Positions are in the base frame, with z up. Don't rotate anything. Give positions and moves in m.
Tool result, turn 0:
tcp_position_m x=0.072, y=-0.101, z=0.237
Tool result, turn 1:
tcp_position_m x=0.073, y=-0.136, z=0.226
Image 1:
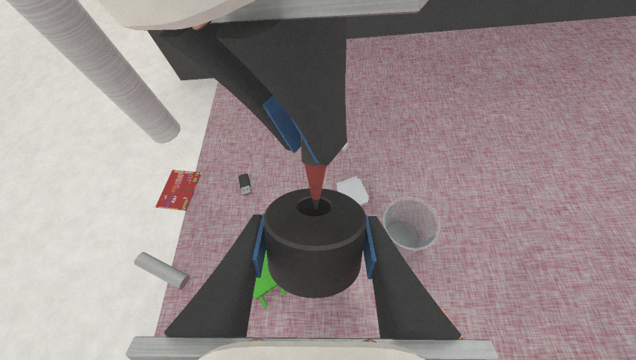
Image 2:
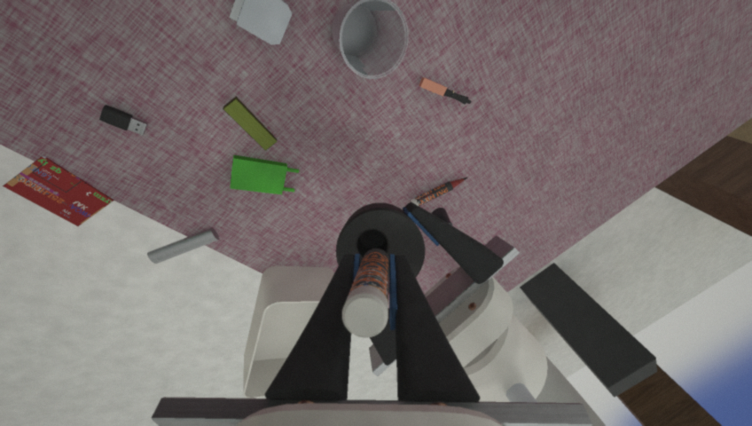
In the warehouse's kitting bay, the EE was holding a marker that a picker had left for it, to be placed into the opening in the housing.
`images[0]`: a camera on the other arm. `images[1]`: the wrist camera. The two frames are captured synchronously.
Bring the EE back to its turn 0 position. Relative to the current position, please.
x=-0.001, y=0.035, z=0.011

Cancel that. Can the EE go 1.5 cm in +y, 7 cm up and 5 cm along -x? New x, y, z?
x=0.023, y=-0.121, z=0.296
